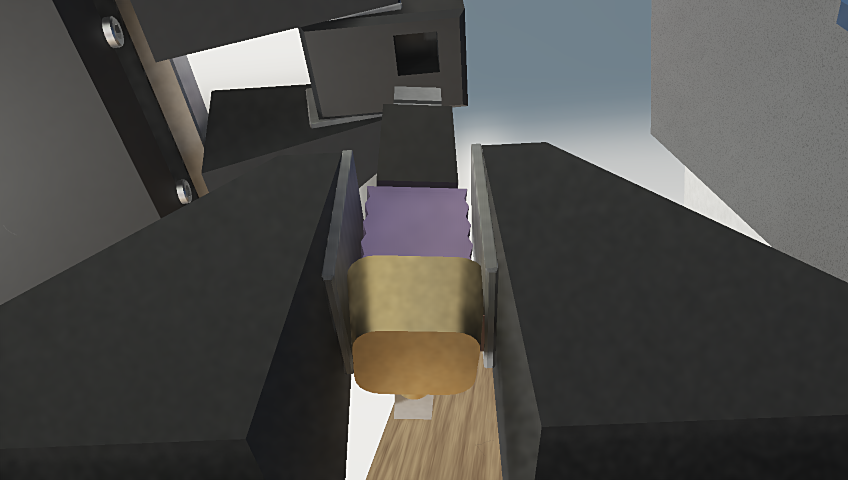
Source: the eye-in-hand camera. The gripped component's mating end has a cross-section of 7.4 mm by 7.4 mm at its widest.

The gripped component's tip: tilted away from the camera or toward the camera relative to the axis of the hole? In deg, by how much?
away, 0.8°
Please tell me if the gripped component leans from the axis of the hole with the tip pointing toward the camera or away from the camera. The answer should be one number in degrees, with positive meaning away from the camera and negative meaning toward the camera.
0.8
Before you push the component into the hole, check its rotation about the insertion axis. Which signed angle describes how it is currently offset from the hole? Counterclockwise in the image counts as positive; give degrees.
-6.7°
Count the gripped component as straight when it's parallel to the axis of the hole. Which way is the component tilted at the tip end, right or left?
Right
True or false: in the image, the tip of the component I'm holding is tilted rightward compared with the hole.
True
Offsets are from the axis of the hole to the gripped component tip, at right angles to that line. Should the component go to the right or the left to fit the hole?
It should go to the right.
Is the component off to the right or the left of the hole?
It's off to the left.
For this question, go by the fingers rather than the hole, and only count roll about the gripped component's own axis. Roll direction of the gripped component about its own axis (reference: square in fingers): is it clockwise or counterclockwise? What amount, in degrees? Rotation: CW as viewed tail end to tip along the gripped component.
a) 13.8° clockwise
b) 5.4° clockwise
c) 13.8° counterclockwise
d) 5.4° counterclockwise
b
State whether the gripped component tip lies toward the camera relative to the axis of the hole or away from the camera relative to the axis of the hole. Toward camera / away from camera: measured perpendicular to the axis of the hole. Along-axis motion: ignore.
toward
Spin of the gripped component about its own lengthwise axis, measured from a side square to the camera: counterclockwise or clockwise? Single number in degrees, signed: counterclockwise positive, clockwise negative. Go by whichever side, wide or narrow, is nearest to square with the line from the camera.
-1.4
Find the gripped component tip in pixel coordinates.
[417, 106]
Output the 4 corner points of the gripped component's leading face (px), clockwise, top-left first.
[394, 85], [440, 86], [438, 126], [394, 125]
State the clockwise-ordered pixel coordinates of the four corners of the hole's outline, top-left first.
[393, 35], [437, 31], [439, 72], [397, 75]
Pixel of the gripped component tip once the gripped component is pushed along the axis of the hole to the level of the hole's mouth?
[412, 46]
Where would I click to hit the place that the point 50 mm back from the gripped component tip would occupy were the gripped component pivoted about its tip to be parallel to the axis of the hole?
[434, 350]
